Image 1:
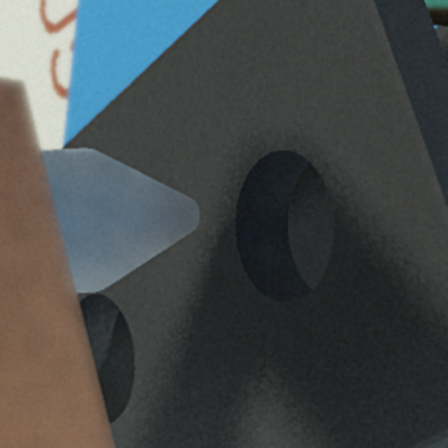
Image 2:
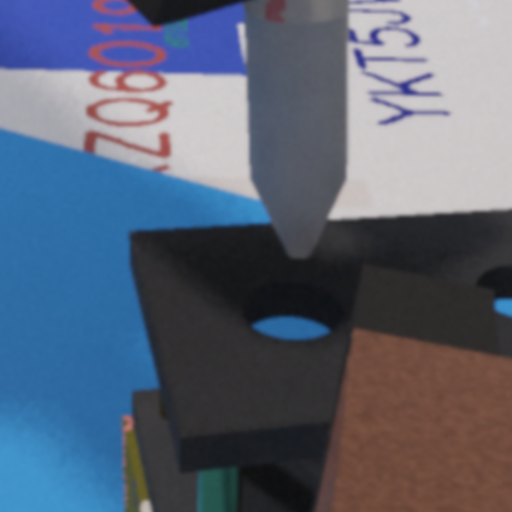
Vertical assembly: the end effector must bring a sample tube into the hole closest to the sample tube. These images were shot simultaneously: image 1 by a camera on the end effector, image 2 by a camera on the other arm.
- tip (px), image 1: (188, 214)
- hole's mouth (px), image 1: (282, 226)
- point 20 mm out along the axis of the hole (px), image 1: (68, 226)
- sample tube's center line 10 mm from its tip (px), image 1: (85, 220)
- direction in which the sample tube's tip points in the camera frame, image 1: [0.89, -0.02, 0.46]
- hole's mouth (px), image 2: (292, 309)
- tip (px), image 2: (299, 252)
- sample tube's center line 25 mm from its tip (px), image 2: (296, 44)
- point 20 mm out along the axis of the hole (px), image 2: (302, 161)
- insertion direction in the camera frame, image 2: [-0.11, 0.81, 0.58]
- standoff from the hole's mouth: 0.0087 m
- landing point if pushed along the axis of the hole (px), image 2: (295, 314)
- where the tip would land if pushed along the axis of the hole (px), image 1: (278, 214)
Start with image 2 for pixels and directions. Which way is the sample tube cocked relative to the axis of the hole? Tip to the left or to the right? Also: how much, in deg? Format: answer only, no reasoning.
right, 4°
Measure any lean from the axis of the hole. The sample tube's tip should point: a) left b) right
a
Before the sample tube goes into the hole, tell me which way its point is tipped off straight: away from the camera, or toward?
Toward
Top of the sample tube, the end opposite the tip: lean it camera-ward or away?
Camera-ward
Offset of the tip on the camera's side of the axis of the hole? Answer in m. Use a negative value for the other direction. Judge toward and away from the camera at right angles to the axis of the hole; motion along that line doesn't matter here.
0.0010
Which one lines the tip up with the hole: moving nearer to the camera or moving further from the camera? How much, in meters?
further, 0.0010 m
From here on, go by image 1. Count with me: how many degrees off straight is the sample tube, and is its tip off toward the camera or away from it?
5 degrees, away from the camera.
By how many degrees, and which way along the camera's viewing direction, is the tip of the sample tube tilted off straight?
5° away from the camera
